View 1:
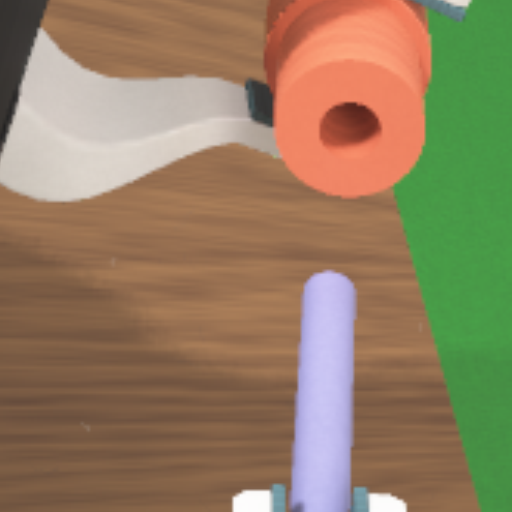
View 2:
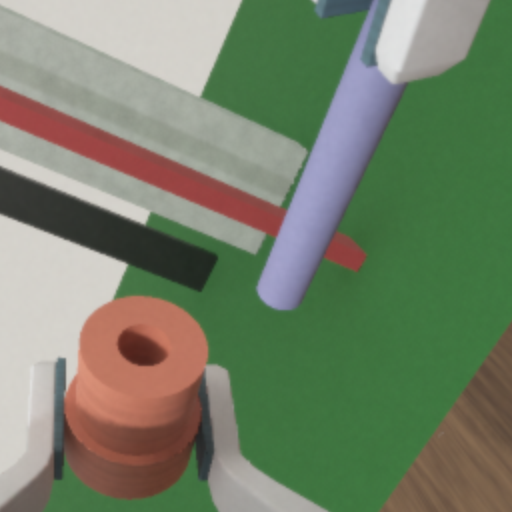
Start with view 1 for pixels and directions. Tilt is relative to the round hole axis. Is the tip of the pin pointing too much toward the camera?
Yes
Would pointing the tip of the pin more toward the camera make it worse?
Yes
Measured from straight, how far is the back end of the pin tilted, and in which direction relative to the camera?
2°, away from the camera
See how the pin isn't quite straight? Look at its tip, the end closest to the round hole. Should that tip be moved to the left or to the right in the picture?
Left
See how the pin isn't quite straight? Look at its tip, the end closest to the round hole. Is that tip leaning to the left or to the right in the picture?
Right
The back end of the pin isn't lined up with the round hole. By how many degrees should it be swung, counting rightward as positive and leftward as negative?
+2°
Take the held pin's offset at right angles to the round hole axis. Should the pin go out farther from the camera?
No
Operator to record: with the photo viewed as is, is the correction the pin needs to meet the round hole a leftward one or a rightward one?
Rightward
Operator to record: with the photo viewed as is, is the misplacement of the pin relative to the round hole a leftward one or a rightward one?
Leftward
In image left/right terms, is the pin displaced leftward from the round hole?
Yes
